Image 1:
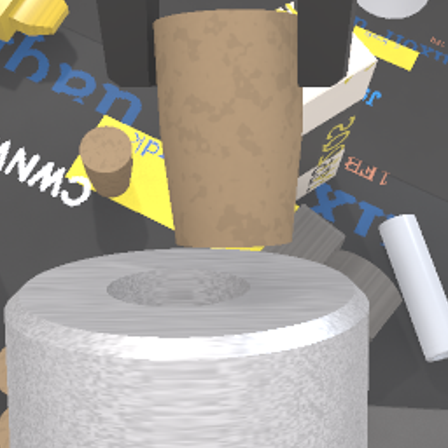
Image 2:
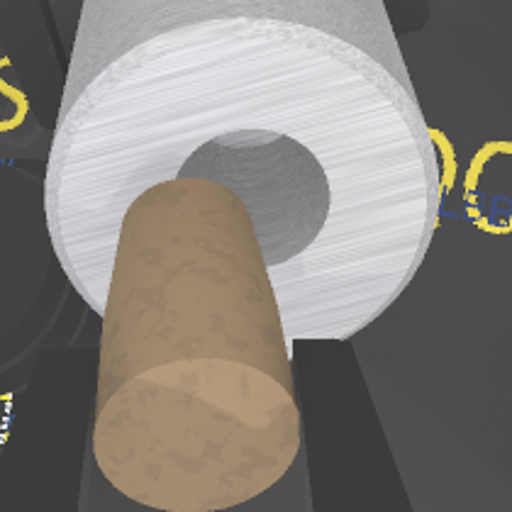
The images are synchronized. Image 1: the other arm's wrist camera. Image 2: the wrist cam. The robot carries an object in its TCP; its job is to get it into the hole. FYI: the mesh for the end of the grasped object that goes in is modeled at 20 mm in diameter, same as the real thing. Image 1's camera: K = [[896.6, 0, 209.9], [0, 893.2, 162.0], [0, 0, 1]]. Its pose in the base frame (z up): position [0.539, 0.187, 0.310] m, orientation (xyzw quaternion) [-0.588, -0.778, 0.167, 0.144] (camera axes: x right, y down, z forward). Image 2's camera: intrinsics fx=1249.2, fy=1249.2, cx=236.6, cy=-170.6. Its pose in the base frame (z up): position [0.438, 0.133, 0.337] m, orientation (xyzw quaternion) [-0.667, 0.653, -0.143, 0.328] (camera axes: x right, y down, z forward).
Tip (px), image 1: (234, 242)
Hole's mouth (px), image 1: (178, 286)
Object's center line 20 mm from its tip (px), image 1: (230, 100)
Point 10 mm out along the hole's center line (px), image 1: (177, 218)
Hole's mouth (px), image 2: (251, 199)
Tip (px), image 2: (186, 230)
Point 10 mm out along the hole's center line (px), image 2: (254, 245)
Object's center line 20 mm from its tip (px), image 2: (193, 353)
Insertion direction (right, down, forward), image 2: [-0.03, -0.27, 0.96]
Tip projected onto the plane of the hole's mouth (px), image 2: (186, 199)
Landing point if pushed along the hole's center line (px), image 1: (234, 290)
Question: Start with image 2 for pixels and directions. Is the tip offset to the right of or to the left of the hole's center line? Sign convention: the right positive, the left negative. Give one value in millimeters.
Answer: -8.4
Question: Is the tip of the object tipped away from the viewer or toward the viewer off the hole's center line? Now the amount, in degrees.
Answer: Toward, 7°
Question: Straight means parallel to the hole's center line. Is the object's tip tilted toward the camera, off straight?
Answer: Yes.
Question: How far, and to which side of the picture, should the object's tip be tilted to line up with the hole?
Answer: 3° to the right
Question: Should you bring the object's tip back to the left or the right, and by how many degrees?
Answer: The right, 3°
